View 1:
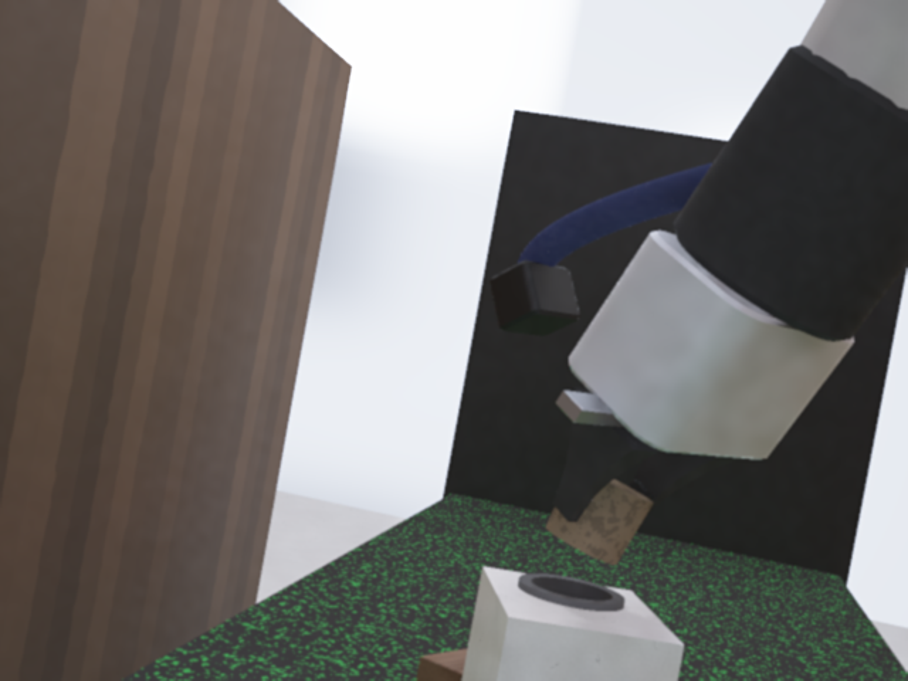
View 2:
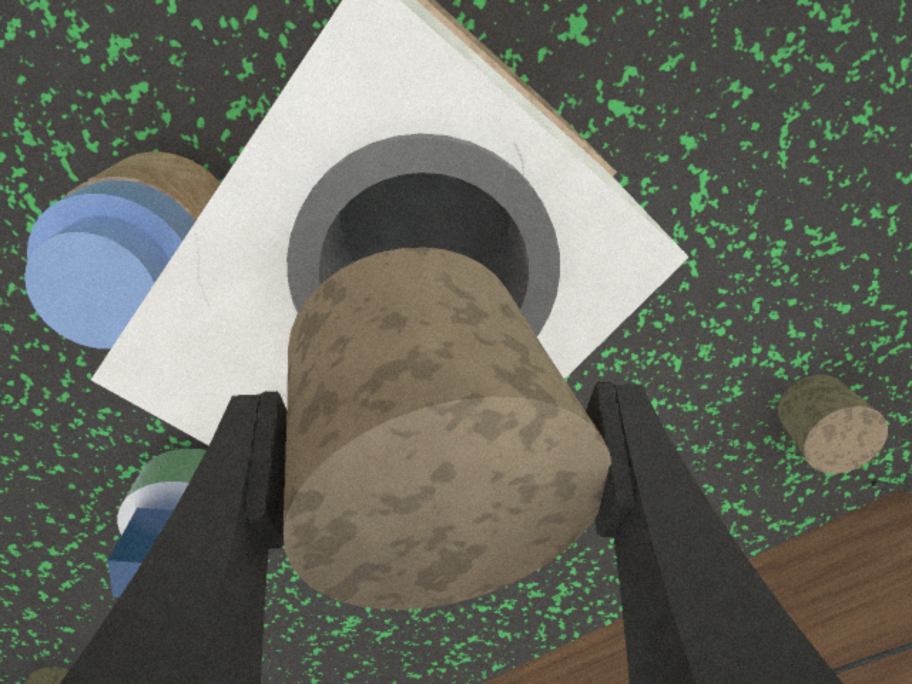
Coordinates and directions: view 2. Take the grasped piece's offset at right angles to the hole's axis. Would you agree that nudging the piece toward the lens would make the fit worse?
No

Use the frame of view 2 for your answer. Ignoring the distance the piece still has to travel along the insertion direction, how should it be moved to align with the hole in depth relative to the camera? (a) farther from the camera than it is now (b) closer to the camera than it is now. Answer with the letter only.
b

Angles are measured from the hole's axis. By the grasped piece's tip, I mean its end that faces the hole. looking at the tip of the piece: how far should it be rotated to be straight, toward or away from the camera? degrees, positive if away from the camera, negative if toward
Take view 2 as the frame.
+11°

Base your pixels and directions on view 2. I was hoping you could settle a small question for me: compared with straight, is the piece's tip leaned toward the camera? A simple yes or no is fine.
Yes

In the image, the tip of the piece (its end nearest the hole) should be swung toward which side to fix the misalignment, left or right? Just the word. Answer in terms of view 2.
right

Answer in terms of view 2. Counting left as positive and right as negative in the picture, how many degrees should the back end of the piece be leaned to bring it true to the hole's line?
12°

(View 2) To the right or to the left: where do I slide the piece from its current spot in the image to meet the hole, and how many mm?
To the right, 2.2 mm
